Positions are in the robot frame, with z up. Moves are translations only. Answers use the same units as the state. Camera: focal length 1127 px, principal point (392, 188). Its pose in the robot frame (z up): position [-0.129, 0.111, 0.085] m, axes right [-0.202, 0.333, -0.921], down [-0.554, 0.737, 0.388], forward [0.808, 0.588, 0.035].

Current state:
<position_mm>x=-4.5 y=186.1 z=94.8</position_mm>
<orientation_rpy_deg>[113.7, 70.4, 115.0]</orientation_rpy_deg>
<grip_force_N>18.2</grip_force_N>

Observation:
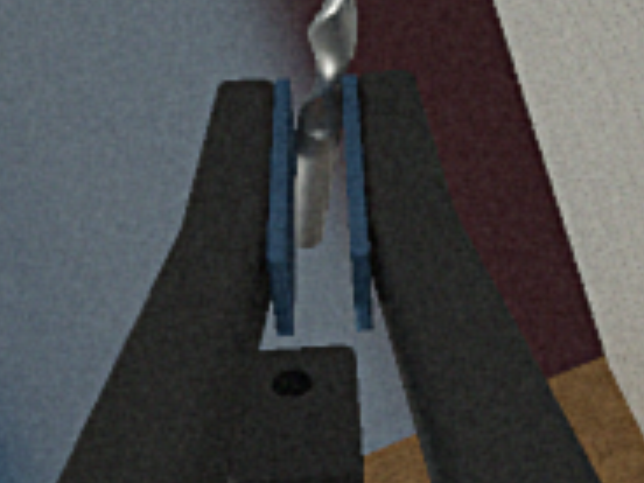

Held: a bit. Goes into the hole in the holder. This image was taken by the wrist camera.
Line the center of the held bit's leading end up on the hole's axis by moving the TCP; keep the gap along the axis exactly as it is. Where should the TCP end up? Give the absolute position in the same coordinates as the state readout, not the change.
x=-6.3 y=184.8 z=98.9

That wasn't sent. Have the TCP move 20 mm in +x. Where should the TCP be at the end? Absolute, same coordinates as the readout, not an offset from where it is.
x=15.5 y=186.1 z=94.8
